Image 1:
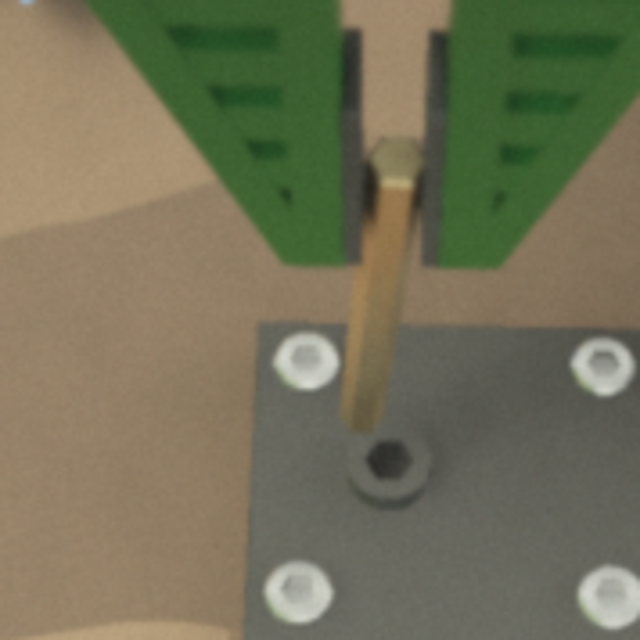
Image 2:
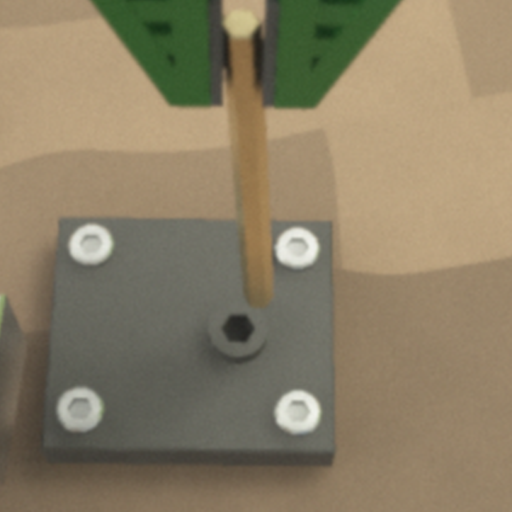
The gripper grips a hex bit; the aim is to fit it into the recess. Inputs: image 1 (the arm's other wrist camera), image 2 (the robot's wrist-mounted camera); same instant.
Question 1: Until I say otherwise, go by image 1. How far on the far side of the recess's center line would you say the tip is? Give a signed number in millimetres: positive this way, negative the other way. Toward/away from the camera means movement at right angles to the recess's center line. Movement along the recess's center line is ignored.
-0.5

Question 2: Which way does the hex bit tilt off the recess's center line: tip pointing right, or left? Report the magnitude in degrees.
Left, 3 deg

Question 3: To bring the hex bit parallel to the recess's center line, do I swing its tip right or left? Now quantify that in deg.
Right, 3 deg

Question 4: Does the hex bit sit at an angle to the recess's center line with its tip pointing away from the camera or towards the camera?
Away

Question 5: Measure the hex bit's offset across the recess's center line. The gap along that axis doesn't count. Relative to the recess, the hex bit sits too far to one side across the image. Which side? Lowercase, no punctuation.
left

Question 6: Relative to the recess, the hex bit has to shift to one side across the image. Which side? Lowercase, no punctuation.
right
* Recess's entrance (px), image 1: (389, 459)
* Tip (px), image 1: (361, 416)
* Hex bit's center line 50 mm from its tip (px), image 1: (391, 205)
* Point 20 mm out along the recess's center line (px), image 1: (390, 373)
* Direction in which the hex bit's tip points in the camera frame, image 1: [-0.08, 0.28, 0.96]
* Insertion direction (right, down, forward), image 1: [-0.03, 0.40, 0.92]
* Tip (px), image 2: (258, 296)
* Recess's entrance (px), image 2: (238, 328)
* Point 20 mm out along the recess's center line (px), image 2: (239, 277)
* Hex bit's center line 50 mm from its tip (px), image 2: (244, 70)
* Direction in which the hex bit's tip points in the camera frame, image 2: [0.02, 0.52, 0.86]
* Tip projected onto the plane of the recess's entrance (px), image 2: (257, 325)
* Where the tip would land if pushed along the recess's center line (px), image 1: (362, 464)

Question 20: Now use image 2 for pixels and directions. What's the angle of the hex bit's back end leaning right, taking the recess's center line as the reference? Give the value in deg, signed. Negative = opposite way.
-3

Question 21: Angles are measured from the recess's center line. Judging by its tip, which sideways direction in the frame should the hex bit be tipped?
Left
